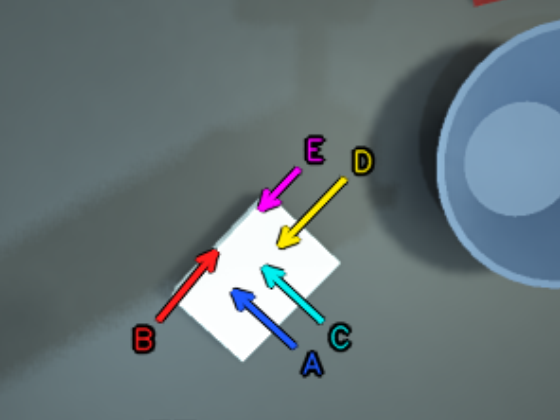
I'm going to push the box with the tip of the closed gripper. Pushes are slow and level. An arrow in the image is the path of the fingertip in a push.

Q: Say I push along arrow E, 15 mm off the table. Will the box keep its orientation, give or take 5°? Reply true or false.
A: false
